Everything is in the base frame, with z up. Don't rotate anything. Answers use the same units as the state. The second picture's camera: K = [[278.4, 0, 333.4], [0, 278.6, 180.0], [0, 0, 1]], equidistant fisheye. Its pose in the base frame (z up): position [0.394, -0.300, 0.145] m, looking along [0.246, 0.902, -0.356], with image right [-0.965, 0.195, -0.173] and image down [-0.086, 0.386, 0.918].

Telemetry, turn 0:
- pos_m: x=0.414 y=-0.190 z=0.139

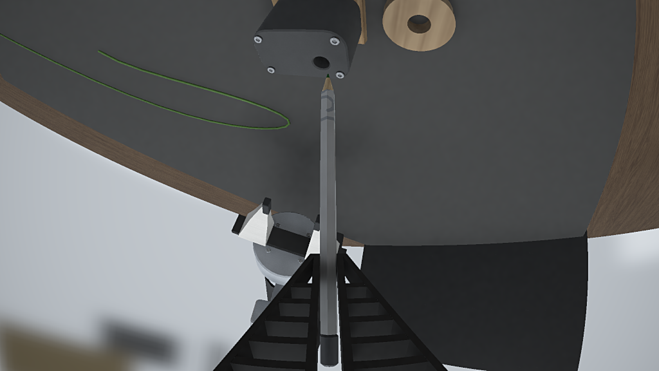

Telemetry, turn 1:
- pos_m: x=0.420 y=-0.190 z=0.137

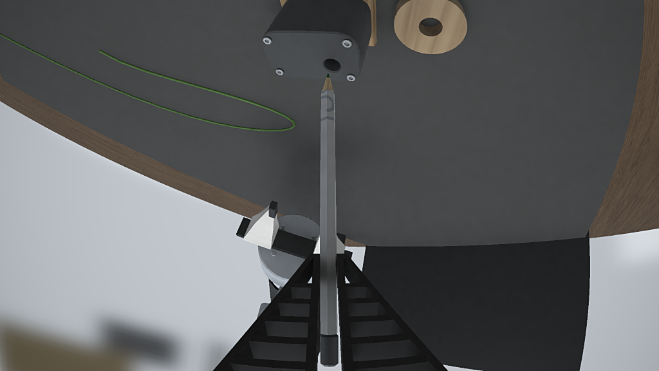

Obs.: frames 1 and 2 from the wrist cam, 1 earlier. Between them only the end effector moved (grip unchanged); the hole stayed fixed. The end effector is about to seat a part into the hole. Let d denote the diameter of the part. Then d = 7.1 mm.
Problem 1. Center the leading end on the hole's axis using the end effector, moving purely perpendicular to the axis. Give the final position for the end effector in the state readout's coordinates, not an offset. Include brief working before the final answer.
Now at x=0.420 y=-0.190 z=0.137
Move by x=0.000 y=0.001 z=0.000
x: 0.420 + 0.000 = 0.420
y: -0.190 + 0.001 = -0.189
z: 0.137 + 0.000 = 0.137
Answer: x=0.420 y=-0.189 z=0.137
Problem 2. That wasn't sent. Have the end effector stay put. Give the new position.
x=0.420 y=-0.190 z=0.137
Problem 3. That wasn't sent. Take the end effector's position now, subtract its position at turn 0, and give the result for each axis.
x=0.006 y=0.000 z=-0.002
